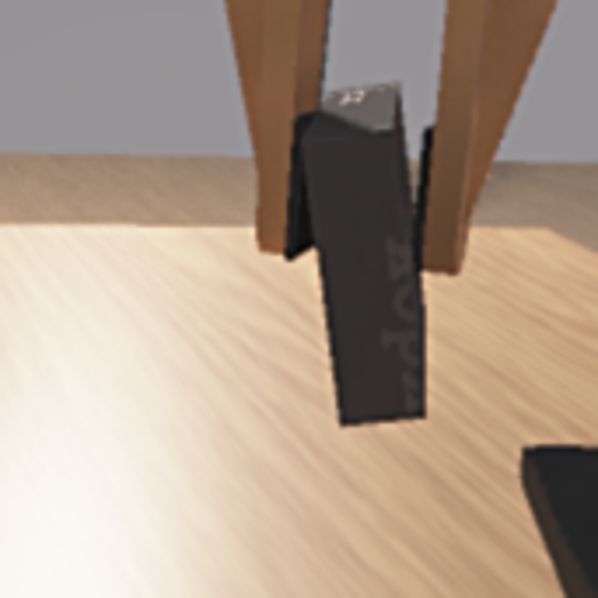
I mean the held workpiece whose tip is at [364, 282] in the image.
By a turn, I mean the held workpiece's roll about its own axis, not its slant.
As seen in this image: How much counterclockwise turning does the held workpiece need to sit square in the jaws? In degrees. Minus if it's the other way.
-12
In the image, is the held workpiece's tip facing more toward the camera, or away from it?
toward
